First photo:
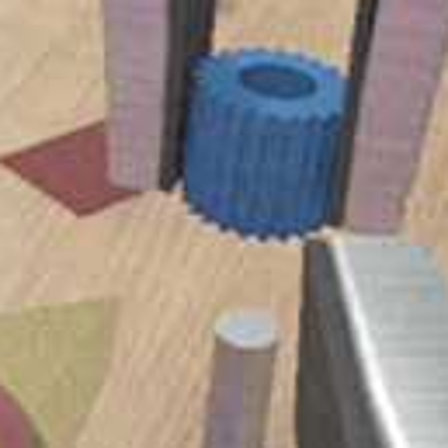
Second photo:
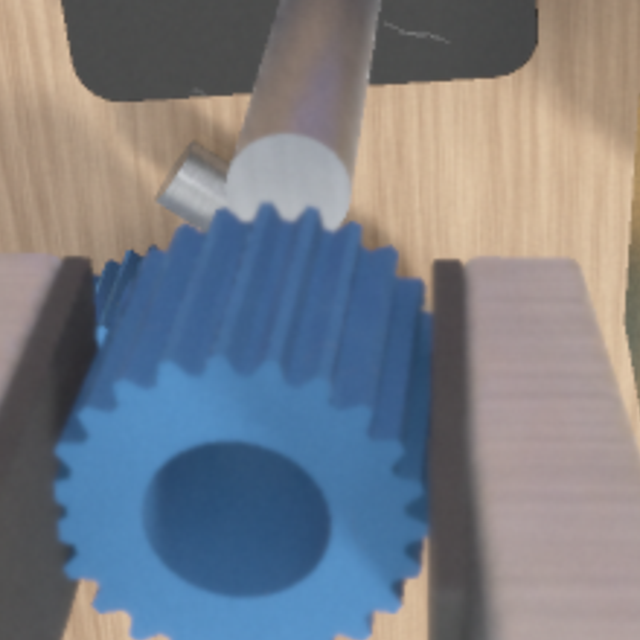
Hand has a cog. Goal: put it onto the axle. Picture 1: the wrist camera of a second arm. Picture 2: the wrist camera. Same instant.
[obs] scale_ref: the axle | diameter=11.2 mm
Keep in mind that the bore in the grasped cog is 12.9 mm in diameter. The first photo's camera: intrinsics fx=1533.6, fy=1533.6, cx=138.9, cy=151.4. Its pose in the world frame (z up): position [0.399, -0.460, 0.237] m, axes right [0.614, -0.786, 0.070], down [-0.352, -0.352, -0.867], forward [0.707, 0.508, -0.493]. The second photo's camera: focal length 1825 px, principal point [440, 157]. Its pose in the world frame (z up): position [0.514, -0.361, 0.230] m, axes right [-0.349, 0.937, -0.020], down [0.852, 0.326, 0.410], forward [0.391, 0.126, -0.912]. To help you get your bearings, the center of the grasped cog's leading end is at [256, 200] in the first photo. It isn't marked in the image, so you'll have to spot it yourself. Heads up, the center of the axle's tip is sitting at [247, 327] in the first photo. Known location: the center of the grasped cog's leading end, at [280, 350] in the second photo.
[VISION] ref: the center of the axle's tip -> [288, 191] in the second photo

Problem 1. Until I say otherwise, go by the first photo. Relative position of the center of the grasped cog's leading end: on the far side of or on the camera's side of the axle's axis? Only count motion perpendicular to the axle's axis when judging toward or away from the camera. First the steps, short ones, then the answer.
The first photo: leading end at [256, 200], axle at [247, 327]
The second photo: leading end at [280, 350], axle at [288, 191]
Let g be the gap along the axis, d the offset away from the first photo's camera, and s the offset to the right in the first photo
s ≈ -1.1 mm
In the first photo it looks 21.0 mm out along the axis: 0.81 g + 0.58 d = 21.0
In the second photo it looks 12.3 mm out along the axis: 0.44 g + 0.83 d + 0.35 s = 12.3
Solving: g = 24.1 mm, d = 2.5 mm
Answer: Far side
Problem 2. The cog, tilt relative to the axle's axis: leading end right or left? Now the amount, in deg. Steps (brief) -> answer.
Leading end at [256, 200]
20 mm back along its center line: [275, 93]
If it were straight, that would be at [270, 92]
The difference has a component of 4.9 px right
At about 6.32 px/mm, that's 4.9 / 6.32 = 0.8 mm
Its tail end leans asin(0.8 / 20) = 2° that way, so its leading end points left
Answer: Left, 2 degrees
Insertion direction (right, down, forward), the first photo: [-0.07, 0.87, 0.49]
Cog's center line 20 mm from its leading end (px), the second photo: [241, 502]
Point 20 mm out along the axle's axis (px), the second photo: [264, 298]
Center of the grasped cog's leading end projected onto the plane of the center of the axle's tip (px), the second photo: [307, 216]
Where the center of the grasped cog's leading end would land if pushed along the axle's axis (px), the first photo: [242, 317]
